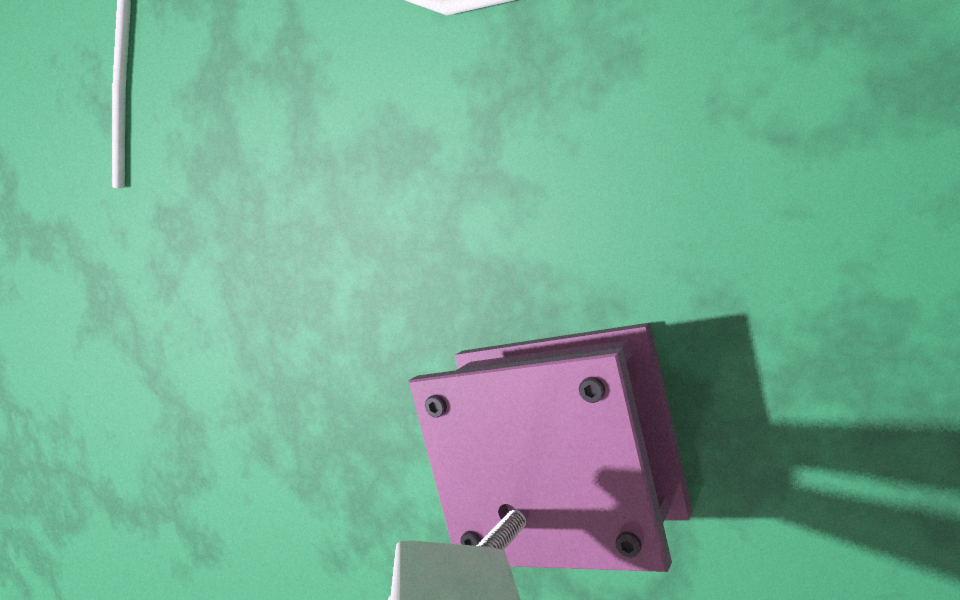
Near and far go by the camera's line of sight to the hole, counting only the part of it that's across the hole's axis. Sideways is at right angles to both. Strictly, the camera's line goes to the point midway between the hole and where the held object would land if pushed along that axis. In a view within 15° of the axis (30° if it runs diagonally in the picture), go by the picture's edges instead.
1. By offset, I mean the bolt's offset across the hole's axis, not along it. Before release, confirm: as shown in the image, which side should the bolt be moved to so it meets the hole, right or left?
Left
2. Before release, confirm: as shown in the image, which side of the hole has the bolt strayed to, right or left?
Right
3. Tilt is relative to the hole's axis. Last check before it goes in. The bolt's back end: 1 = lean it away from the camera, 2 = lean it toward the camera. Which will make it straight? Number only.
1
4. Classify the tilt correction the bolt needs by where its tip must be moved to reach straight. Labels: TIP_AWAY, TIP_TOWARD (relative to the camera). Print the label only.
TIP_TOWARD
